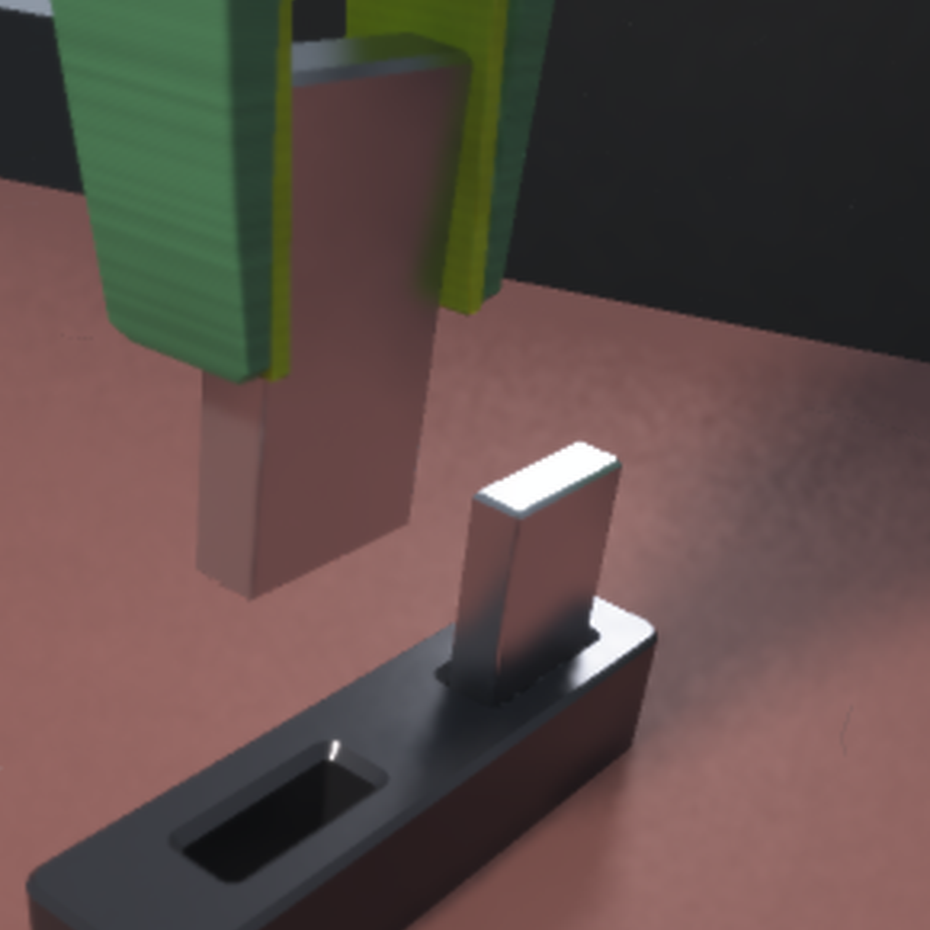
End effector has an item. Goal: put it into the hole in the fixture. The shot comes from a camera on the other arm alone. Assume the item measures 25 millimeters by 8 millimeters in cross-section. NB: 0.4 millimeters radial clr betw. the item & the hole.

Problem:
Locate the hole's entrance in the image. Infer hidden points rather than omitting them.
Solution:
[283, 807]
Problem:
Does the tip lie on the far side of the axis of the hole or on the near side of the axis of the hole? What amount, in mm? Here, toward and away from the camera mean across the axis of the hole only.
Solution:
0 mm
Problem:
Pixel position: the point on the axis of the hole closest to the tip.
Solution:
[296, 548]
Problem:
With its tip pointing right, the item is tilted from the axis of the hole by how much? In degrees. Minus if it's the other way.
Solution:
-1.7
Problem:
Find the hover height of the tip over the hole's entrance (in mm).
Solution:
36 mm
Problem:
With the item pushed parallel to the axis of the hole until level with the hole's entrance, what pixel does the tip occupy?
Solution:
[292, 809]
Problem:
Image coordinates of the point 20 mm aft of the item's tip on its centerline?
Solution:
[322, 371]
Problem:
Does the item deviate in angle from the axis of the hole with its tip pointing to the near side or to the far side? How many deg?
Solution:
Far side, 1.4°
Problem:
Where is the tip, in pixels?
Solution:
[306, 550]
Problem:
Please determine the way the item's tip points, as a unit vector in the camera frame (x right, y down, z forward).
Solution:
[-0.16, 0.77, 0.61]
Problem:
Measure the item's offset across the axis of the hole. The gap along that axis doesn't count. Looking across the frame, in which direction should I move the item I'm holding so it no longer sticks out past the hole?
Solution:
To the left.
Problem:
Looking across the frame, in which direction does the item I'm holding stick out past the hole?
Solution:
To the right.
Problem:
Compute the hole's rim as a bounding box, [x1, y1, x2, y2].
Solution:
[177, 746, 379, 876]
